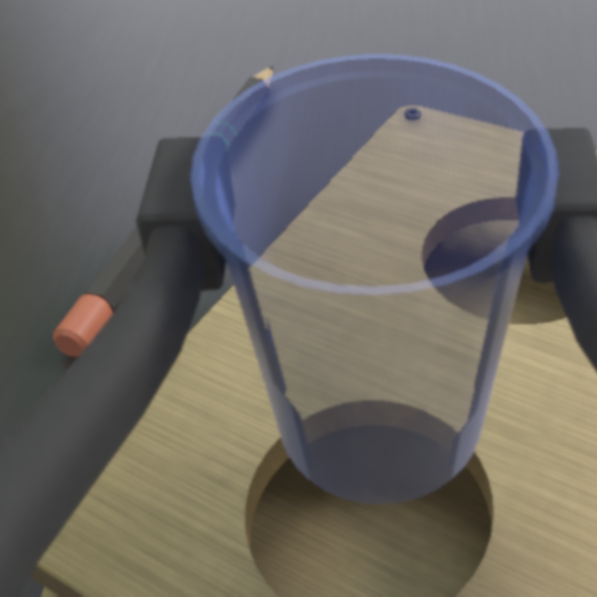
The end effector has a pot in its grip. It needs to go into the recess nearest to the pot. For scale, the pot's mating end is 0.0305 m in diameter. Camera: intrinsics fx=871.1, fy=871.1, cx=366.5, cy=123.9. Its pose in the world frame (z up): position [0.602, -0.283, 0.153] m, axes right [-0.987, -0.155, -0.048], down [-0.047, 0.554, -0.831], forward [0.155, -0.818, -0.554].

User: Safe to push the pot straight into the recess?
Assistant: No. Swing the pot's top 5° away from the viewer, pivoting on its tip. Then slide it straight in.
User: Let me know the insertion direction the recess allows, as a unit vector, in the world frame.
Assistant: [0.00, 0.00, -1.00]
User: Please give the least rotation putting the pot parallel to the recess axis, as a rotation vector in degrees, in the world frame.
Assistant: [4, 2, 0]
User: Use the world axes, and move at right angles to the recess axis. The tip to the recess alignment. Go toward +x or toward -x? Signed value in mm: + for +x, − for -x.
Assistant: 2.2
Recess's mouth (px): [368, 501]
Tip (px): [380, 405]
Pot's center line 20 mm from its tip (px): [377, 318]
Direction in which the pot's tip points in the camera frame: [0.02, 0.79, 0.62]
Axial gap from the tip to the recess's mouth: 20.2 mm
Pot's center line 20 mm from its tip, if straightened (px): [374, 309]
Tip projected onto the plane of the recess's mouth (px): [385, 487]
